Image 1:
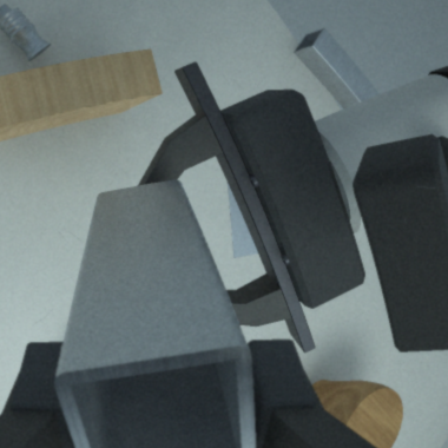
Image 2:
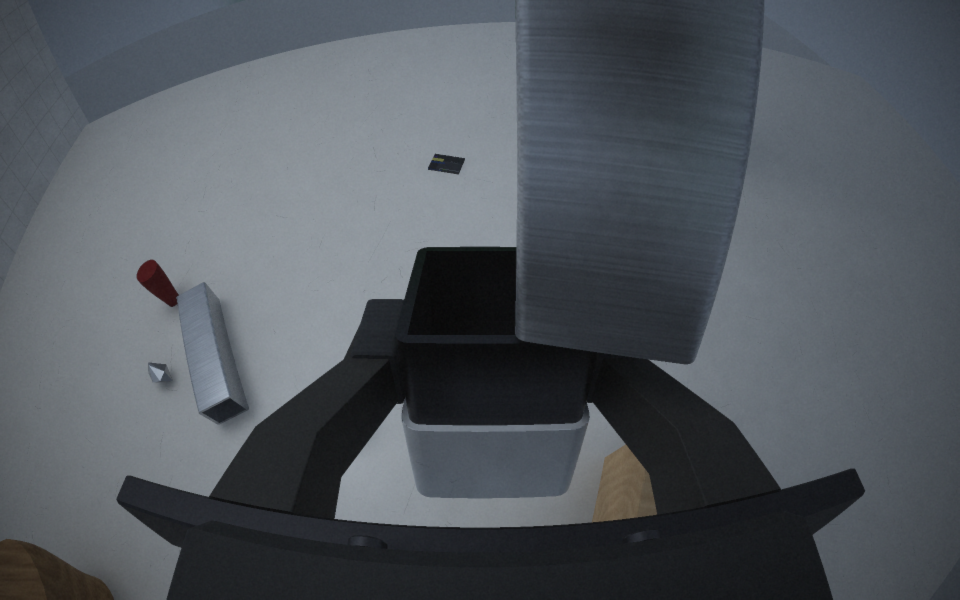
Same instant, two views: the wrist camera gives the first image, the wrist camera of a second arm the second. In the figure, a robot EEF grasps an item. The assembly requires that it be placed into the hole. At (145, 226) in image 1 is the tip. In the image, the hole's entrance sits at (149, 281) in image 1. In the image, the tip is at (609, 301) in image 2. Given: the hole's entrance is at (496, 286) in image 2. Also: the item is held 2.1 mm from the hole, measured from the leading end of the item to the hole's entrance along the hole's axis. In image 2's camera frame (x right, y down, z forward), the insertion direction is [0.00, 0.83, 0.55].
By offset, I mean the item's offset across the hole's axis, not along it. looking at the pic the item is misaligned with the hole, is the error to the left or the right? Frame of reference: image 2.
to the right

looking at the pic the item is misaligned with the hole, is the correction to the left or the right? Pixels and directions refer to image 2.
to the left

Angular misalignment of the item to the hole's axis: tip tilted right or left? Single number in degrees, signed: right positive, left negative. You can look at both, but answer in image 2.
2

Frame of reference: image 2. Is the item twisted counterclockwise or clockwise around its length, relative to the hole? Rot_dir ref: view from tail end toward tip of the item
Clockwise

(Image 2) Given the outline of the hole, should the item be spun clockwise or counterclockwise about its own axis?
Counterclockwise

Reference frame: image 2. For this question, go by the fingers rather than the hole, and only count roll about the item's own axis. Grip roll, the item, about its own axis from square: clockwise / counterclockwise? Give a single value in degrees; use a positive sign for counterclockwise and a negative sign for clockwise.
9

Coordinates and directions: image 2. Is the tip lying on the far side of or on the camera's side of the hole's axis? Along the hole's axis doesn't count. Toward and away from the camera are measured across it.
Camera's side

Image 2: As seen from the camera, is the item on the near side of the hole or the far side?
near
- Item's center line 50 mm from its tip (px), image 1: (151, 284)
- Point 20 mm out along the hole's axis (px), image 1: (150, 304)
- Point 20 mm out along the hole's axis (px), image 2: (498, 189)
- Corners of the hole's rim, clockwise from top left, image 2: (426, 251), (561, 251), (589, 334), (407, 334)
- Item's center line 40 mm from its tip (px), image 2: (633, 74)
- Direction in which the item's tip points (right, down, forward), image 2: [0.03, 0.83, 0.55]
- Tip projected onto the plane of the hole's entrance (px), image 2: (607, 310)
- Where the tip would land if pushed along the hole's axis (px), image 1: (145, 224)

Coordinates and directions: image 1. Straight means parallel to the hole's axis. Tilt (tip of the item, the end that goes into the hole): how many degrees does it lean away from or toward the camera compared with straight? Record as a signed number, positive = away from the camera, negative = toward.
-2°

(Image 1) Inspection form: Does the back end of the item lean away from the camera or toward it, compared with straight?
The back end leans 2° away from the camera.

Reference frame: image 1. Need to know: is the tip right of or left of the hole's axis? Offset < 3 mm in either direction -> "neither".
neither
